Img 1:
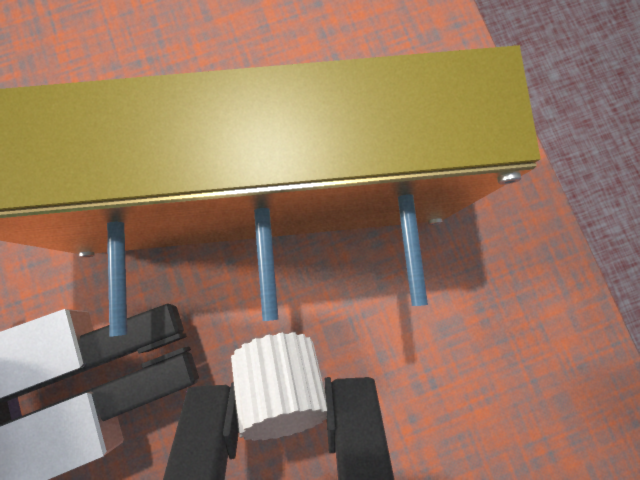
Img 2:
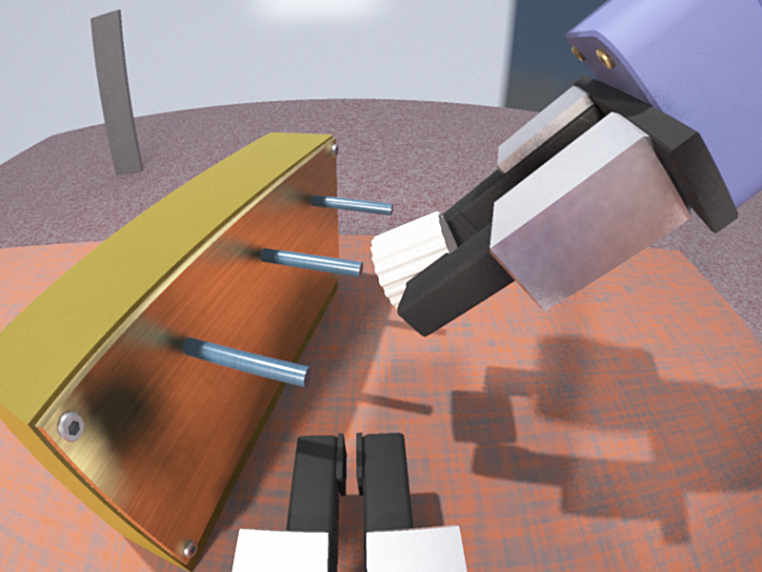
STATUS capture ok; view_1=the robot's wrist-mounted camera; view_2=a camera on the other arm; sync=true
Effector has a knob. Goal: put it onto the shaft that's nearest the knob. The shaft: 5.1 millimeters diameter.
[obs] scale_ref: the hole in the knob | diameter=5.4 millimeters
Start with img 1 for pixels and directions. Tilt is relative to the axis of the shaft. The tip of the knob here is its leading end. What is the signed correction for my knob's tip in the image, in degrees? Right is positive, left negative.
5.1°
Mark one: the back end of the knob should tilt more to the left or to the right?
left
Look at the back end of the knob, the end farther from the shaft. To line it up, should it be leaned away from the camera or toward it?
Away
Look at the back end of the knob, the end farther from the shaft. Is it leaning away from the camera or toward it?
Toward it
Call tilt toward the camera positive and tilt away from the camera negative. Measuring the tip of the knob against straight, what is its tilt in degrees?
-29.7°
